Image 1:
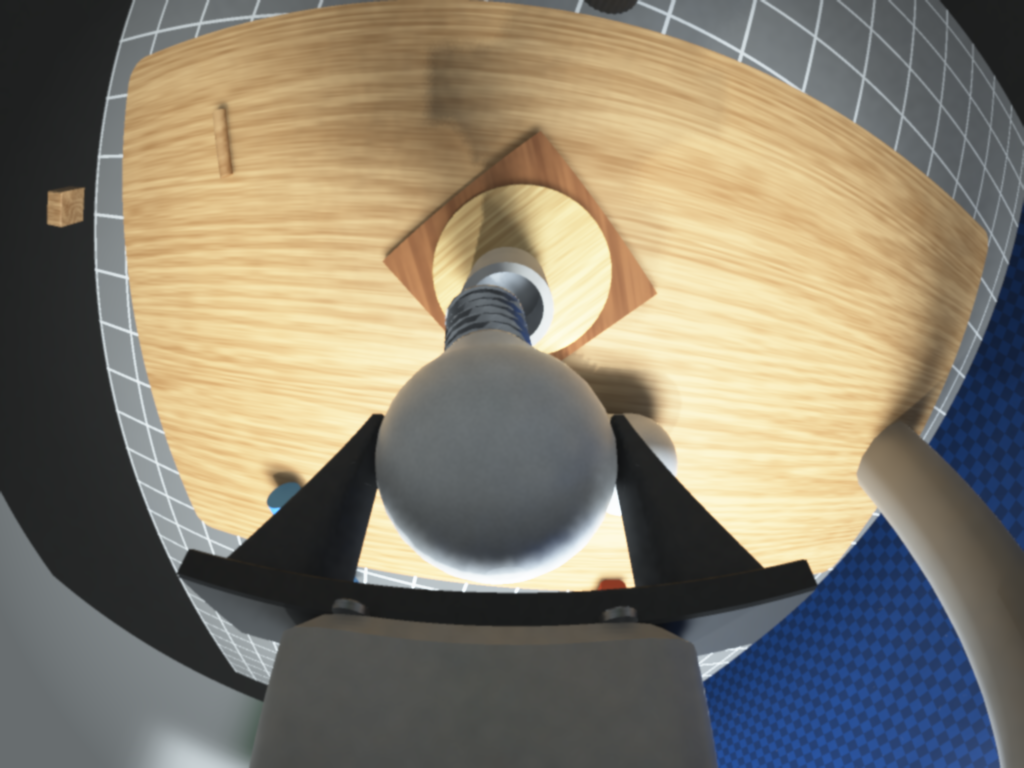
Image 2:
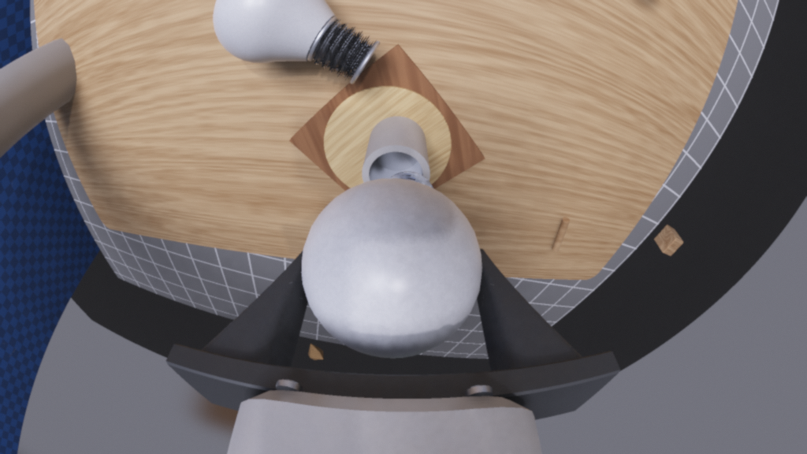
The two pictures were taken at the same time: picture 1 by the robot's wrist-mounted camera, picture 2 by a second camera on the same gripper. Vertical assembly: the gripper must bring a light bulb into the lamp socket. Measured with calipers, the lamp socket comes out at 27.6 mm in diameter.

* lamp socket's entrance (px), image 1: (505, 309)
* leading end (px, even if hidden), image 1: (485, 317)
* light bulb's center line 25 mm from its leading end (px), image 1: (488, 366)
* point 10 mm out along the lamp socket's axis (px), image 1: (504, 318)
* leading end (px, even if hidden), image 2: (408, 196)
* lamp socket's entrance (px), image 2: (395, 175)
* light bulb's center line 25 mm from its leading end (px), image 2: (403, 219)
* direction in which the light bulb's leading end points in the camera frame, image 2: [0.10, -0.46, 0.88]
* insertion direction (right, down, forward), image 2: [0.01, -0.69, 0.73]
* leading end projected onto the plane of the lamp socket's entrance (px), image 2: (408, 178)
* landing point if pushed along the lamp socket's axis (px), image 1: (488, 304)
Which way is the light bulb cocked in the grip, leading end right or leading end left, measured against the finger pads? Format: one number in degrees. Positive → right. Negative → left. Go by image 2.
+5
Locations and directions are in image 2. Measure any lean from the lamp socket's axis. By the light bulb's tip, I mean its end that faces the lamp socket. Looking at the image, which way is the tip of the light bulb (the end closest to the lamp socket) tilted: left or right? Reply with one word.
right
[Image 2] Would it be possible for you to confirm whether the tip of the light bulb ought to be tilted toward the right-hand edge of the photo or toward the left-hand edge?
It ought to be tilted toward the left-hand edge.
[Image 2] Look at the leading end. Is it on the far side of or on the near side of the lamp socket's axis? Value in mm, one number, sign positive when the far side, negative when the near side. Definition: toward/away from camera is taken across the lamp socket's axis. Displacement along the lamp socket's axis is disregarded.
+1.8
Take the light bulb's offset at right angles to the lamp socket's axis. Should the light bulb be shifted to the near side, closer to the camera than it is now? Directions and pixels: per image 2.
Yes
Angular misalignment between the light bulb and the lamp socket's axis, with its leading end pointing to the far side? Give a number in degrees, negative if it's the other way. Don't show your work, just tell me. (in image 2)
+15
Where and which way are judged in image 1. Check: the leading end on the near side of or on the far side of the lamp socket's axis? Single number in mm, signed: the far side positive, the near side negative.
-1.0
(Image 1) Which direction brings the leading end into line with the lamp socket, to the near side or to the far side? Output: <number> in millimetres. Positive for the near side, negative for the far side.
-1.0
